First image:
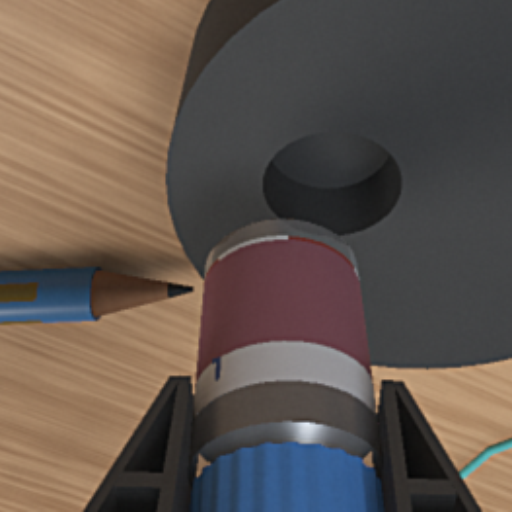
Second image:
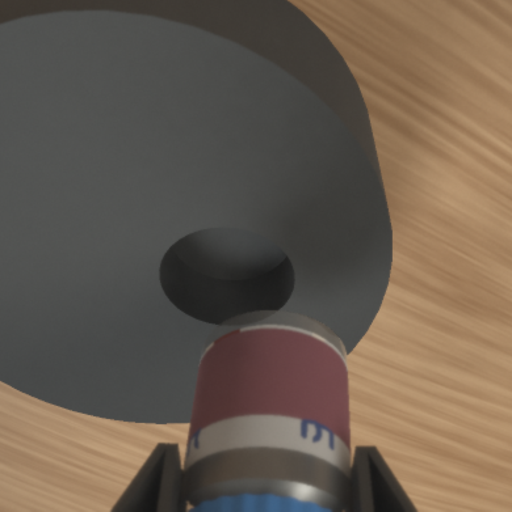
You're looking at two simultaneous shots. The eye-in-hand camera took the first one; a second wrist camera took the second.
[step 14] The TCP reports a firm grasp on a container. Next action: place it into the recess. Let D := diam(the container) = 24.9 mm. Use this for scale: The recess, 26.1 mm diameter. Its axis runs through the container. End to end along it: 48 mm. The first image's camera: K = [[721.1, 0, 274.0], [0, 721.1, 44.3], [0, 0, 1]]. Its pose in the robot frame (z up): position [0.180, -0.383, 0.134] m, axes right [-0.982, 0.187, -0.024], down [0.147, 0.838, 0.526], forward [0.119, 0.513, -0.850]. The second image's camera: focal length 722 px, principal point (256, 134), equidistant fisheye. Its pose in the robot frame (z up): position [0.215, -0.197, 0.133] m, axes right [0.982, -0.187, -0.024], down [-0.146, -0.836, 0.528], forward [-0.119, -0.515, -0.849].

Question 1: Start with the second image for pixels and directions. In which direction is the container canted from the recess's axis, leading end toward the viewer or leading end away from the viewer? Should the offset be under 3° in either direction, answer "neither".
neither
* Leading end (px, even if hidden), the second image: (274, 352)
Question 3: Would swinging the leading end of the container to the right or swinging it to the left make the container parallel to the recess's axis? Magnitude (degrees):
Left, 2°
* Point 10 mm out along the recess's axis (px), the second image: (223, 317)
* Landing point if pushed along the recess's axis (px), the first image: (282, 186)
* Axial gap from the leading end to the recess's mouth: 18.4 mm
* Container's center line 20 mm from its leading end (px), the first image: (283, 375)
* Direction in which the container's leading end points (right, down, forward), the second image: [0.06, -0.51, 0.86]
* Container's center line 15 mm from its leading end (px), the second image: (270, 421)
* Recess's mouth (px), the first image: (332, 186)
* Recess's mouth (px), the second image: (226, 279)
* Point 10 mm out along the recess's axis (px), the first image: (334, 226)
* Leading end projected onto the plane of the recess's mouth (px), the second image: (275, 280)
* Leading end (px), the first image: (281, 263)
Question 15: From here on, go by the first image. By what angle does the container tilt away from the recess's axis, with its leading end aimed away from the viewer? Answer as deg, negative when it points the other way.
-1
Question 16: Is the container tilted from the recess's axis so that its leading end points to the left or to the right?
Left
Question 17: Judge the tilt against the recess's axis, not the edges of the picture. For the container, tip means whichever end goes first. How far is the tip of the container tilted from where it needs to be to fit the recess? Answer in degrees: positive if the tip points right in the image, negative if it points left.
-2°
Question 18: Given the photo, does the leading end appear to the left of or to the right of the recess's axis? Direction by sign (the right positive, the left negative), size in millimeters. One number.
-9.2
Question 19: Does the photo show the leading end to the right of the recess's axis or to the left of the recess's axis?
Left
